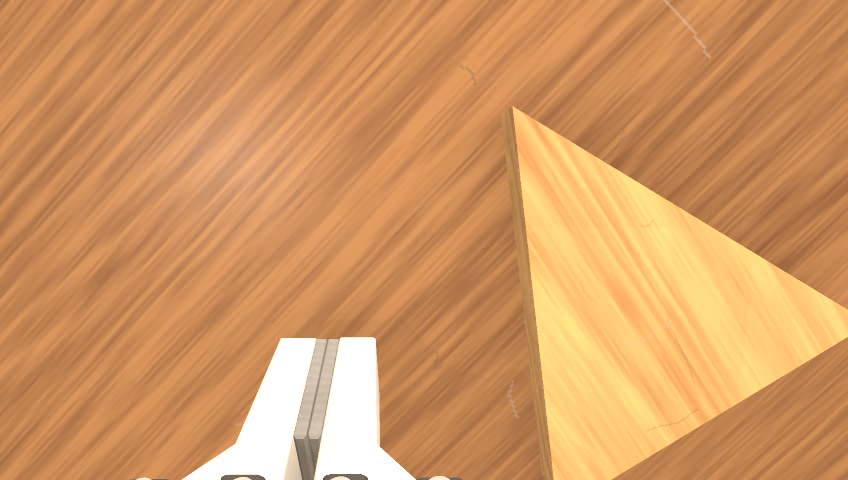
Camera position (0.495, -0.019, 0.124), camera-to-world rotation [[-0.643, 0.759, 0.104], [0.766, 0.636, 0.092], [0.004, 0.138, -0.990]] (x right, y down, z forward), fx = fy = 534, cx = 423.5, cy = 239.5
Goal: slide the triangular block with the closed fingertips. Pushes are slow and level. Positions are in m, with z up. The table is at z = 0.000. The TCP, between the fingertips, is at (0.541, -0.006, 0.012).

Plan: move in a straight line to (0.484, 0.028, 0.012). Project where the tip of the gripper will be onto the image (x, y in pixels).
(623, 270)

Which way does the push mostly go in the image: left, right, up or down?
right

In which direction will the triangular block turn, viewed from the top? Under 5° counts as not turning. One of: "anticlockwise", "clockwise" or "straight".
clockwise
